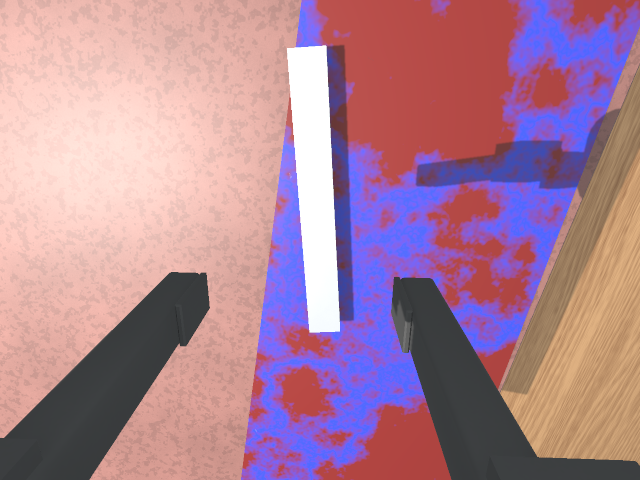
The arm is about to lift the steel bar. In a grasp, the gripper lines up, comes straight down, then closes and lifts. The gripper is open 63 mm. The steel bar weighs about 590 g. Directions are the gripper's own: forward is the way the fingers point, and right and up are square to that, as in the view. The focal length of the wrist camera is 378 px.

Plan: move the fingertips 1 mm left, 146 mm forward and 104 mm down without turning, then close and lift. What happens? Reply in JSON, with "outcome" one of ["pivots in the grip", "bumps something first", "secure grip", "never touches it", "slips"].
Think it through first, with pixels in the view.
Open fingertips: (275, 325) and (354, 327)
Their height above the table: 6 mm
Way in: clear.
The fingers overlap it by 10 mm from their tips.
Width at the pads: 23 mm
Once gripped, the pads press on it head-on.
Weight: about 590 g
Center of mass: (317, 204), 98 mm horizontally from the middle of where it's gripped
That's more twist than the pads can resist.
Answer: {"outcome": "pivots in the grip"}

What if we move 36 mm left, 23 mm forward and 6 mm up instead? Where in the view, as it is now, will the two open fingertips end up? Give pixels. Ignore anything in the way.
(136, 249) and (293, 252)

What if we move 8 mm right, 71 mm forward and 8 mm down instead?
(266, 244) and (386, 246)

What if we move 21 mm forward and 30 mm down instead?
(230, 332) and (379, 336)

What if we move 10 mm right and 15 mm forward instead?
(247, 273) and (413, 276)
